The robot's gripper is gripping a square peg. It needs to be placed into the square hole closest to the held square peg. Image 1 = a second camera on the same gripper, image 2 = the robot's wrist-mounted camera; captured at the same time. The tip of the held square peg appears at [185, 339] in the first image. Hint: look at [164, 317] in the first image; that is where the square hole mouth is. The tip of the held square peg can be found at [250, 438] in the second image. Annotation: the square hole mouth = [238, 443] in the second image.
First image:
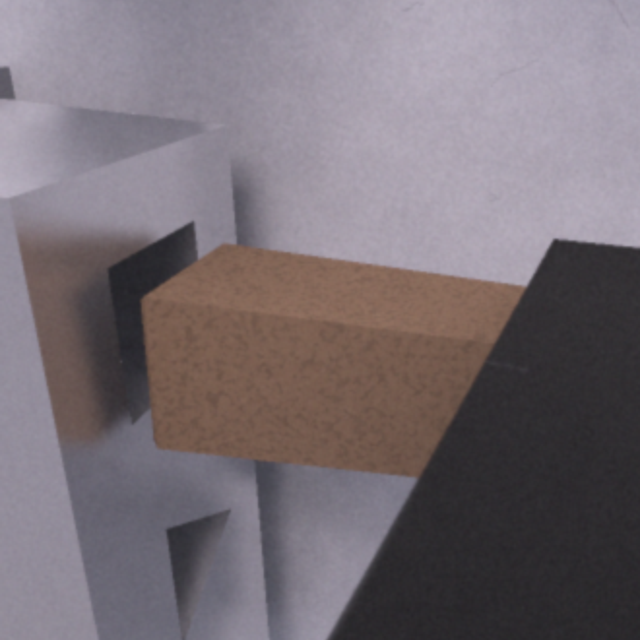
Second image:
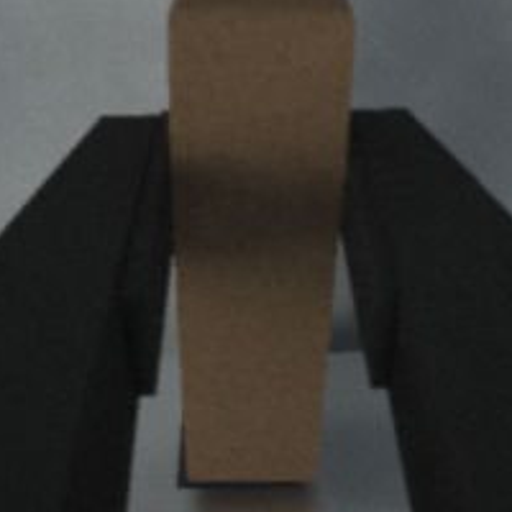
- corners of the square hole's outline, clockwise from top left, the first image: [107, 268], [194, 220], [208, 354], [131, 425]
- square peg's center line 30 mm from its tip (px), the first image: [438, 371]
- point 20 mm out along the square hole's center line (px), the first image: [335, 332]
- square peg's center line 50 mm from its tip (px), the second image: [255, 157]
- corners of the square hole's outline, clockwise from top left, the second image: [182, 402], [295, 400], [301, 487], [176, 489]
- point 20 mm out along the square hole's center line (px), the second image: [232, 353]
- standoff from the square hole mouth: 2.9 mm
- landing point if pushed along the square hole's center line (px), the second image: [251, 449]
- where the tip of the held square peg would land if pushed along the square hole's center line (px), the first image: [160, 337]
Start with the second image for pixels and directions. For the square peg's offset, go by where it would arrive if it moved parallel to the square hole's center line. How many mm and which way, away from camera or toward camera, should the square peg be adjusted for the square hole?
1.6 mm away from the camera.
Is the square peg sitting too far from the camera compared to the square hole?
No
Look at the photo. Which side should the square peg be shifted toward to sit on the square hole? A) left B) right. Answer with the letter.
A
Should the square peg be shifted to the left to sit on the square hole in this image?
Yes
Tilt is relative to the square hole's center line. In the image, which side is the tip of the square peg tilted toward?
Left
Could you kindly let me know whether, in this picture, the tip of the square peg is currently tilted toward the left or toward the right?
The tip is tilted toward the left.
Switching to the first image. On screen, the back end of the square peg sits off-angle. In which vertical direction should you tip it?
Up
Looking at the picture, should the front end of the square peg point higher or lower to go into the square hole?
lower
